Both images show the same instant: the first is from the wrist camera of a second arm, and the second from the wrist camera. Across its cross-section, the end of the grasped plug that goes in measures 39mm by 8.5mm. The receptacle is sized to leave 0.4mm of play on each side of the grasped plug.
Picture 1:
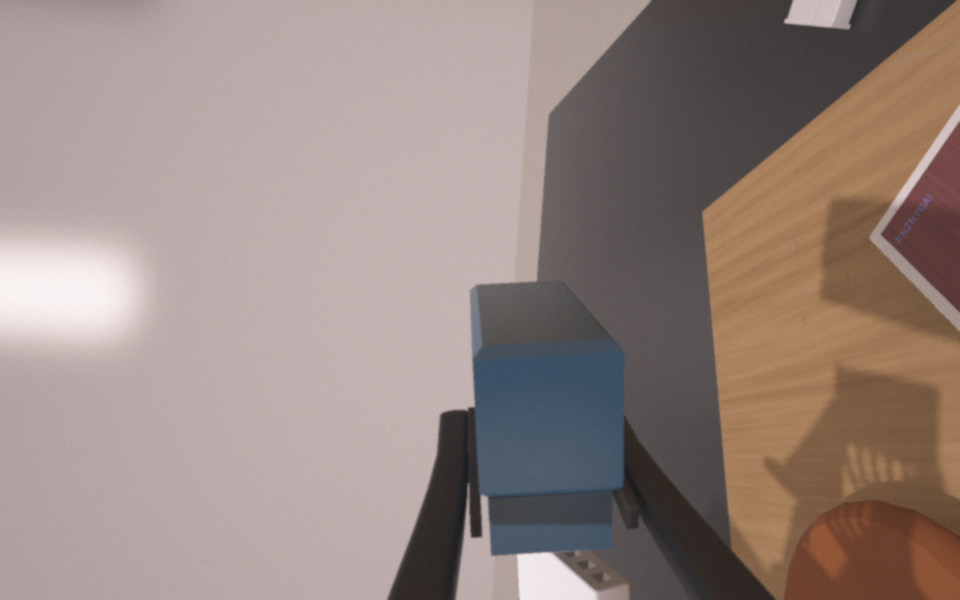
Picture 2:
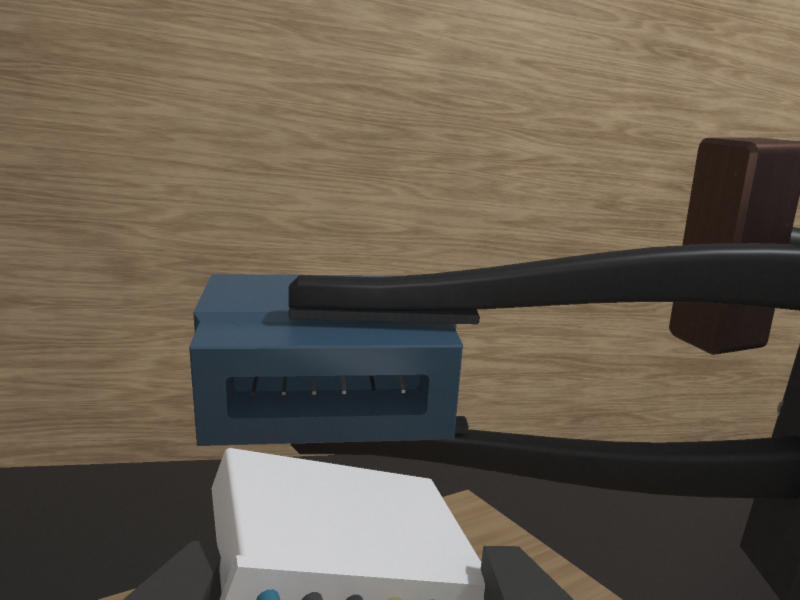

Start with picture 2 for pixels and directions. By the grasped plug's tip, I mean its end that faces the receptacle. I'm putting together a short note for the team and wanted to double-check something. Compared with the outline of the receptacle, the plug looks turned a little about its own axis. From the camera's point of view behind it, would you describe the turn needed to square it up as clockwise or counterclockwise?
Counterclockwise

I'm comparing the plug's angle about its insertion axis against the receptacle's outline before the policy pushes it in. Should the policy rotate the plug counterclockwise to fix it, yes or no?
Yes.

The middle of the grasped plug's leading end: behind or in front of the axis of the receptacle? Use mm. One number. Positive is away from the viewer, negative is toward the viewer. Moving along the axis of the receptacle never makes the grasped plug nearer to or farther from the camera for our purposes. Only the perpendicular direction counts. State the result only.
6.8

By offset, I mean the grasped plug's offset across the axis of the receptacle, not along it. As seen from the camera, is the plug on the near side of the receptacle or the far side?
far

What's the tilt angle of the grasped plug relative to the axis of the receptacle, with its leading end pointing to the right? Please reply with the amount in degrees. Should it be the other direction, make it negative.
-12

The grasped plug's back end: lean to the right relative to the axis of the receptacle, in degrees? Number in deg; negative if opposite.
12

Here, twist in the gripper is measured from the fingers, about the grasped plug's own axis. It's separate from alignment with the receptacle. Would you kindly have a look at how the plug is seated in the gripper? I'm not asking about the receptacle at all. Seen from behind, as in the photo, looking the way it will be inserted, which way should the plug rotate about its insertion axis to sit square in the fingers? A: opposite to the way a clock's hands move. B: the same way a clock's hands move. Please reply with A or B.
A
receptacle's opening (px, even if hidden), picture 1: [534, 477]
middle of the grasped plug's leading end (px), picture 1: [565, 547]
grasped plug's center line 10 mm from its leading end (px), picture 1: [567, 590]
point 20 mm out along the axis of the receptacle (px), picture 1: [536, 555]
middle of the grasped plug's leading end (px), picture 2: [328, 484]
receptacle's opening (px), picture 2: [329, 396]
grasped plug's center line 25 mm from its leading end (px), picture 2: [367, 591]
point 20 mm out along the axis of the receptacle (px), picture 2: [331, 455]
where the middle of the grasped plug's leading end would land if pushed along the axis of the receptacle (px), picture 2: [327, 426]
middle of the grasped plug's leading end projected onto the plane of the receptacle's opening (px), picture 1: [564, 475]

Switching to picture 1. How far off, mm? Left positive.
-6.7 mm

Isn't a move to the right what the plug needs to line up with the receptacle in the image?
No
